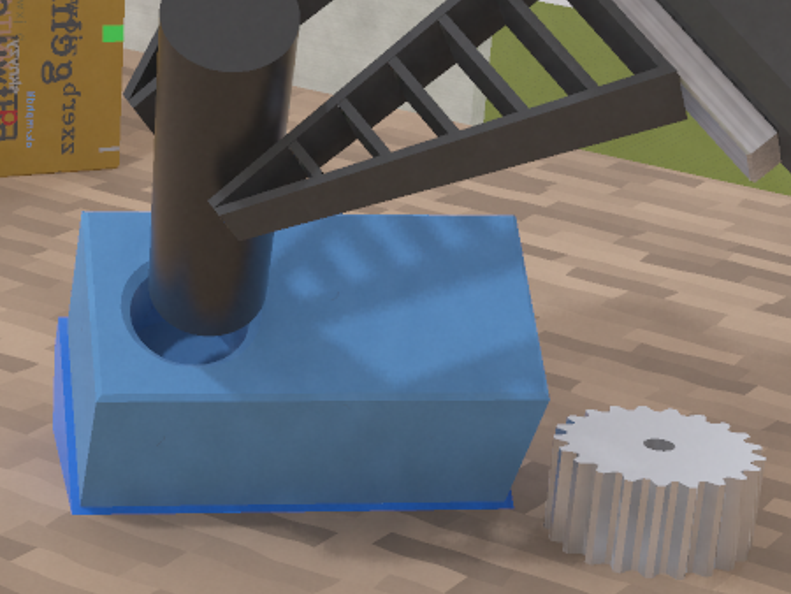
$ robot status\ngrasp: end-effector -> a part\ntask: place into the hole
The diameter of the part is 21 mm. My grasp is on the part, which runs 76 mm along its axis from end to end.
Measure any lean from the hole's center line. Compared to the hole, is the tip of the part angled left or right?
Right.

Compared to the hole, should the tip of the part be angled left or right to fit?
Left.

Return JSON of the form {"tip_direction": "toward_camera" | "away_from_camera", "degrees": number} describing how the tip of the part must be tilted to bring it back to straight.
{"tip_direction": "toward_camera", "degrees": 5}

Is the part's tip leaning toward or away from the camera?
It's leaning away from the camera.

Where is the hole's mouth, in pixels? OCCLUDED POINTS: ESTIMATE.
x=191, y=309

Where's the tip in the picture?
x=207, y=285

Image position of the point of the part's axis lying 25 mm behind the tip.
x=214, y=205

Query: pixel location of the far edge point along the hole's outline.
x=201, y=261

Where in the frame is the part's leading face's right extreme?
x=266, y=295

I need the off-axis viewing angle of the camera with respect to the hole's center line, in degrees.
36

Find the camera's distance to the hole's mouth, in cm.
43.5 cm

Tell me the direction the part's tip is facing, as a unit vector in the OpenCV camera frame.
[-0.08, 0.45, 0.89]

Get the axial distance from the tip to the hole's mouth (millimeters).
8

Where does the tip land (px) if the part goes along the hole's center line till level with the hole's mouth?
x=202, y=312

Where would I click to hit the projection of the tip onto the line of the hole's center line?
x=196, y=281
